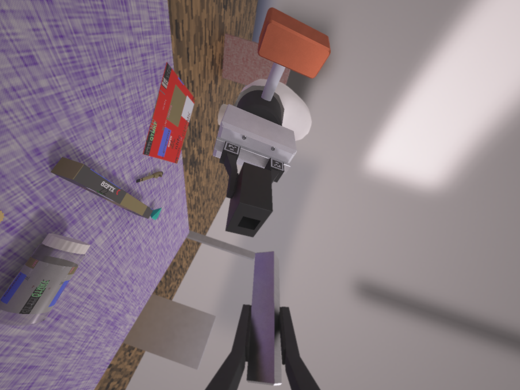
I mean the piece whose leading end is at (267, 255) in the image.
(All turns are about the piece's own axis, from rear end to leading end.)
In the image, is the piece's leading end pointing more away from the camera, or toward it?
Away

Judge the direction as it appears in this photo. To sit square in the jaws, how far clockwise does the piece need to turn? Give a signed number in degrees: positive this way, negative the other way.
17.4
